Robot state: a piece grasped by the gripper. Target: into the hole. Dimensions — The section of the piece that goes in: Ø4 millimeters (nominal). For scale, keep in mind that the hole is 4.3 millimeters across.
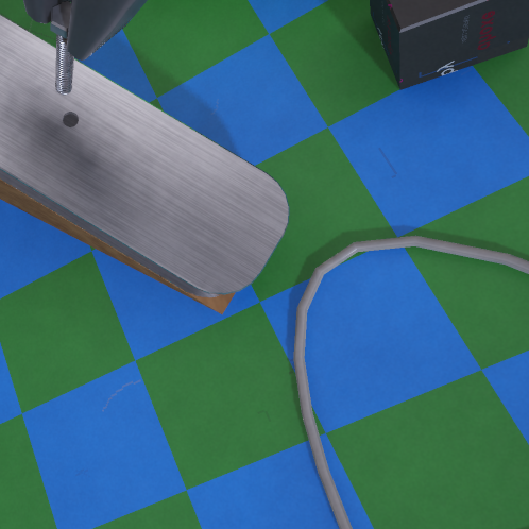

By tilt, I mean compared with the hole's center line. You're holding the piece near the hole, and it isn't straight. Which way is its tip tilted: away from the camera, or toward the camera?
toward
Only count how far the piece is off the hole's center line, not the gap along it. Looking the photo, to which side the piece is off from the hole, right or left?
Left
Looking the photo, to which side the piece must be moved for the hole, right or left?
Right
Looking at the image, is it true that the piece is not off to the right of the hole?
Yes
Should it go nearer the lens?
No
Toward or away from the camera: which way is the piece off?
Toward the camera
